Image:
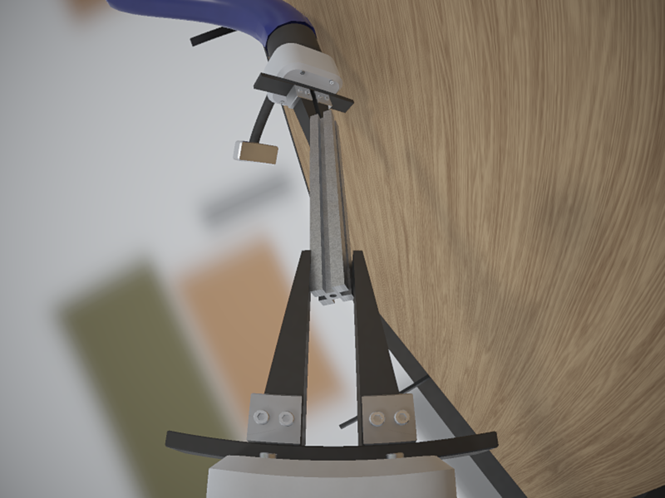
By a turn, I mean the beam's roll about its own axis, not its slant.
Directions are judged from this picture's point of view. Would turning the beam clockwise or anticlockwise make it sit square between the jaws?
clockwise
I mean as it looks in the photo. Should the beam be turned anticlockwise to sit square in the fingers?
no
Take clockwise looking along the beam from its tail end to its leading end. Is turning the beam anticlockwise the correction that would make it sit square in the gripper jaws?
no
